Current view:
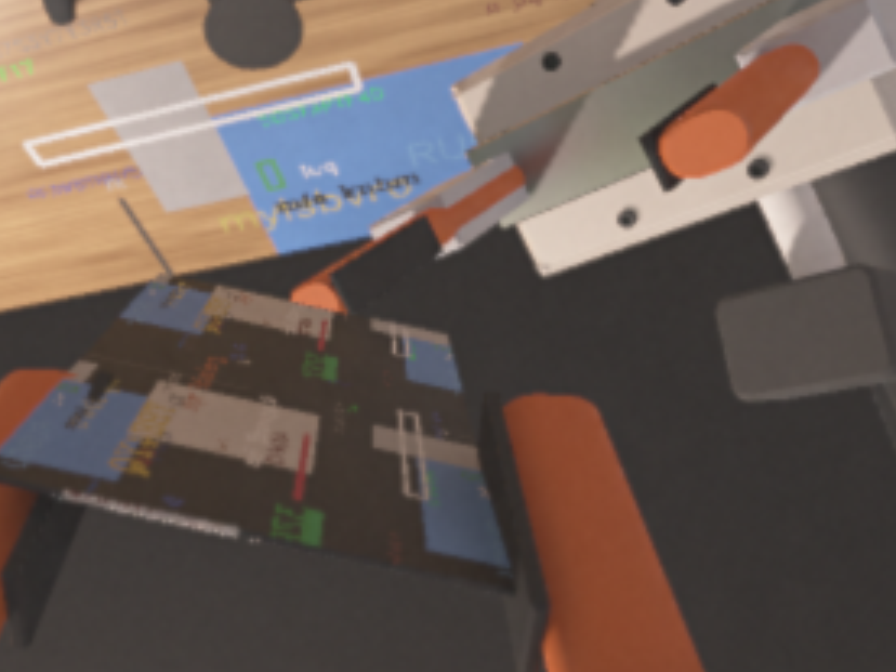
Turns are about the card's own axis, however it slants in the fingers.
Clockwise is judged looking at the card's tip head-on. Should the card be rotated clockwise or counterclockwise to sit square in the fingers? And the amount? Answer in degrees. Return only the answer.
Clockwise, 10 degrees
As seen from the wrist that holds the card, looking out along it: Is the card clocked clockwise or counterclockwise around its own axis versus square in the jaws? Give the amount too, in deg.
Clockwise, 10 degrees
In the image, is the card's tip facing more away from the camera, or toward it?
Away
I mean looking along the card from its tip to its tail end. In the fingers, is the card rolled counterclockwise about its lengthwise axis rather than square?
Yes
